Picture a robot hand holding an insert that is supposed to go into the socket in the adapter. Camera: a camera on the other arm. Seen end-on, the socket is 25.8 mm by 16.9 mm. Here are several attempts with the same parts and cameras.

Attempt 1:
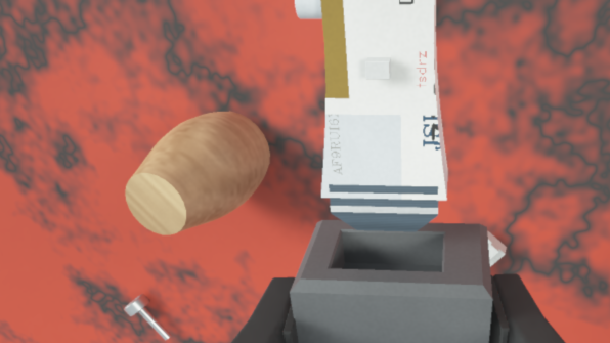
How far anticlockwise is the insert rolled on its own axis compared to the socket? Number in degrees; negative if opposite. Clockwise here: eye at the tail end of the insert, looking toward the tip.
0
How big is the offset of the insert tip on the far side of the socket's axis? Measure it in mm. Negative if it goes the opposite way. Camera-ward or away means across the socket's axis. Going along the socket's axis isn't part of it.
0.0
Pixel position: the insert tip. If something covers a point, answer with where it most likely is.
[388, 222]
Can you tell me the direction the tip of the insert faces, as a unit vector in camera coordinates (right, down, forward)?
[0.02, 0.82, 0.57]

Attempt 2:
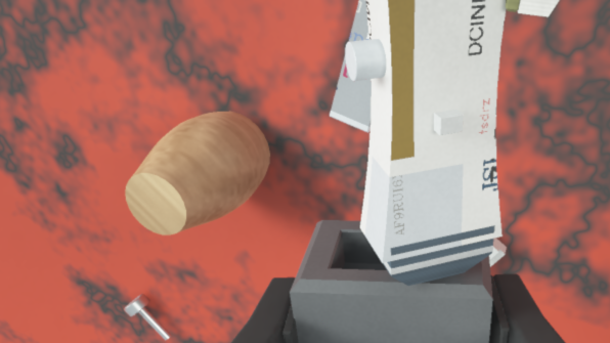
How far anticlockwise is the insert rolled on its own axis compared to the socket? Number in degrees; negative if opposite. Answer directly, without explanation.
26
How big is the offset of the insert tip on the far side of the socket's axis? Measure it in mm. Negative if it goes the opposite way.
-9.7
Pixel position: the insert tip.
[429, 269]
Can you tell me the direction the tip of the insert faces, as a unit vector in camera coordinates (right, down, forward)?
[0.01, 0.81, 0.59]

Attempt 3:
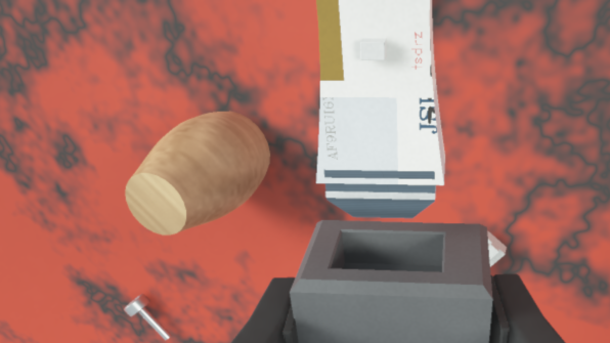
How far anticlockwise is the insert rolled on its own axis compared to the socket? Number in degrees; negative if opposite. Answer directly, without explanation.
0
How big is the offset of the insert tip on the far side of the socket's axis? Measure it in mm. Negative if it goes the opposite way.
0.1
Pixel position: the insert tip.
[384, 209]
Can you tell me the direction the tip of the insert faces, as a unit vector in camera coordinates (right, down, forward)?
[0.02, 0.82, 0.57]

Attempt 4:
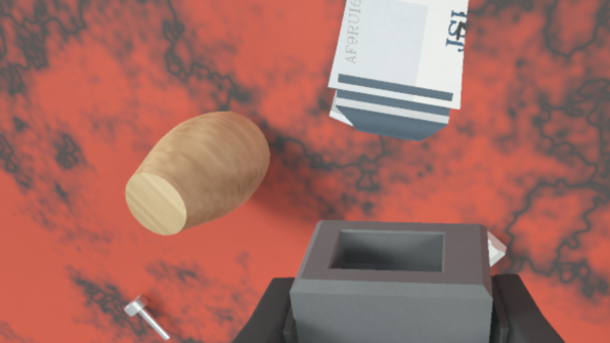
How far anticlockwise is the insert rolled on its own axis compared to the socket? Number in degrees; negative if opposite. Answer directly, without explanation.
0
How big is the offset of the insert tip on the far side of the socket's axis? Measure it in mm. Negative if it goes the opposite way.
6.2
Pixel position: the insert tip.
[391, 128]
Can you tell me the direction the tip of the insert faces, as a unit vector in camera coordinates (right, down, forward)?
[-0.14, 0.78, 0.61]

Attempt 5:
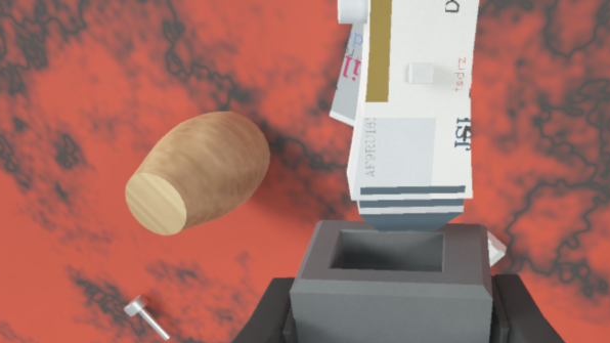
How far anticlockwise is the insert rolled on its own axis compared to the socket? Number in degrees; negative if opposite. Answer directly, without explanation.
13
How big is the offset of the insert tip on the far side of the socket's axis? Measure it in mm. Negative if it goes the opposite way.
3.2
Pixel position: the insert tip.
[405, 222]
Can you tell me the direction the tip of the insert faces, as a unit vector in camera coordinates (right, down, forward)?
[-0.05, 0.83, 0.56]

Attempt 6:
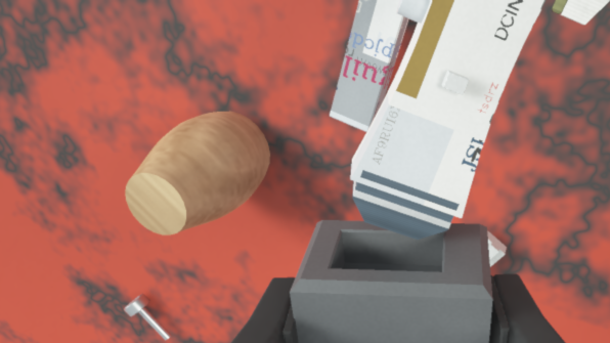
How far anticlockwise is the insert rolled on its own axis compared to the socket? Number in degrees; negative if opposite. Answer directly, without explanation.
6
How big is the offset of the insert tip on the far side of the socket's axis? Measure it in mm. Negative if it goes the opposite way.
5.1
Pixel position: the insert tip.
[390, 224]
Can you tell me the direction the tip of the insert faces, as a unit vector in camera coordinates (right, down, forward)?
[-0.36, 0.82, 0.44]

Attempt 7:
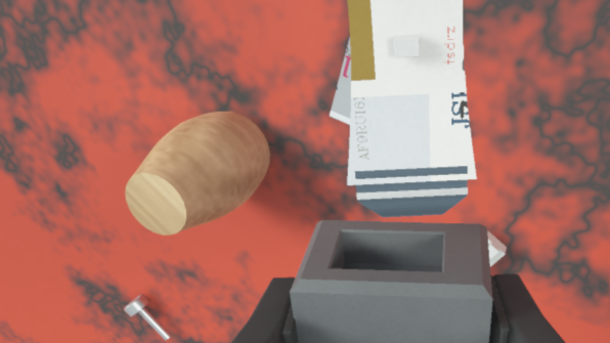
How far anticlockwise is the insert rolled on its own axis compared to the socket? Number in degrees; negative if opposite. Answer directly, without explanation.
6
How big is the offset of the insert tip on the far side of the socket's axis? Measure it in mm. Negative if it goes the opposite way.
-0.6
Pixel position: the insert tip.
[412, 207]
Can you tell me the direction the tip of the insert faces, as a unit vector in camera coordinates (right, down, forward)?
[0.05, 0.82, 0.57]

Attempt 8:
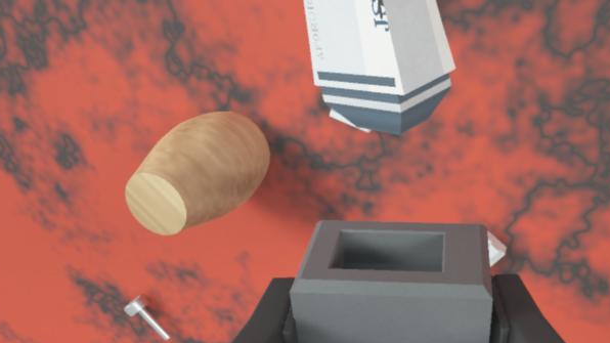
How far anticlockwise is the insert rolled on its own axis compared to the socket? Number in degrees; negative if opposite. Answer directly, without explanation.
-40
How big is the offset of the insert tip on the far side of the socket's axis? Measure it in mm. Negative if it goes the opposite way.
1.4
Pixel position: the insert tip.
[391, 123]
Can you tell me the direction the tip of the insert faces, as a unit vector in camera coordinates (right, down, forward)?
[0.19, 0.81, 0.55]
